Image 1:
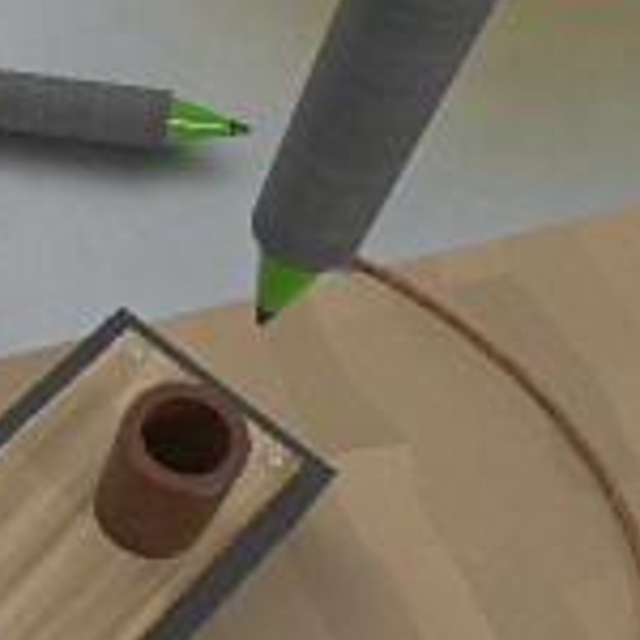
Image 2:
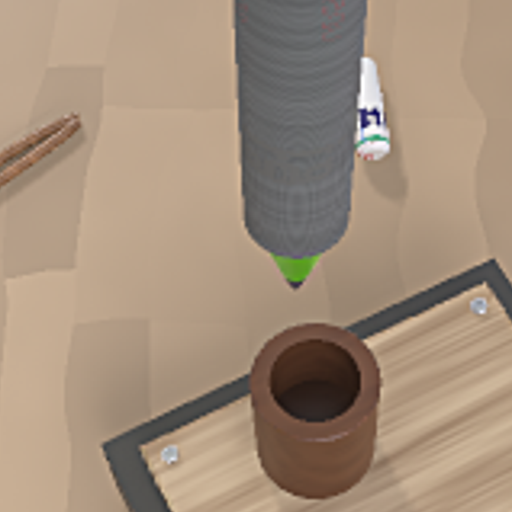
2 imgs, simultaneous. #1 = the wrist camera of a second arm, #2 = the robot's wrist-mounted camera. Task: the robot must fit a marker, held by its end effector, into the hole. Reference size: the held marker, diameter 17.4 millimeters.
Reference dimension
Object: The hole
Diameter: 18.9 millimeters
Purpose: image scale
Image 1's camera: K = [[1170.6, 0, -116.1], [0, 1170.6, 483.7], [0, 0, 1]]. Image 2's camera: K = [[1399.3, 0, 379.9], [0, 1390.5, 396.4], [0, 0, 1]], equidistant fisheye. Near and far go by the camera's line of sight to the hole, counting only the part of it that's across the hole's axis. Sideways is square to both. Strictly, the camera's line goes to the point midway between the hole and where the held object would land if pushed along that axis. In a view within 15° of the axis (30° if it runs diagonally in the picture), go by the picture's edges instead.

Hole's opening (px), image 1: (186, 435)
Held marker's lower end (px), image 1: (260, 322)
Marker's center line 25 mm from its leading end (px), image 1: (304, 231)
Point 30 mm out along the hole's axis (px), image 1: (226, 358)
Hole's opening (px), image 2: (315, 380)
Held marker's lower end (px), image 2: (295, 285)
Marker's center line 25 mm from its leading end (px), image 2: (296, 215)
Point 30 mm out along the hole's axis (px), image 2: (315, 313)
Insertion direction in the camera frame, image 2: [-0.04, 0.41, 0.91]
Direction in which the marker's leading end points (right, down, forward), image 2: [-0.06, 0.39, 0.92]
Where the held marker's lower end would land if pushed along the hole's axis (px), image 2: (298, 380)
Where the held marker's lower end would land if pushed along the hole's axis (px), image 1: (202, 431)

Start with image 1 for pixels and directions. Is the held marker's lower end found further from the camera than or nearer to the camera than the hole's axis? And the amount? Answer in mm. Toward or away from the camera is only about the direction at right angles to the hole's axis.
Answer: 2 mm further

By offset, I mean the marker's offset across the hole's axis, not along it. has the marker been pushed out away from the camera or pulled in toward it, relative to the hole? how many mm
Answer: pushed out away from the camera, 2 mm

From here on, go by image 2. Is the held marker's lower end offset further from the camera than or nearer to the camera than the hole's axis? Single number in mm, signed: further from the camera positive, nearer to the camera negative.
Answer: 0
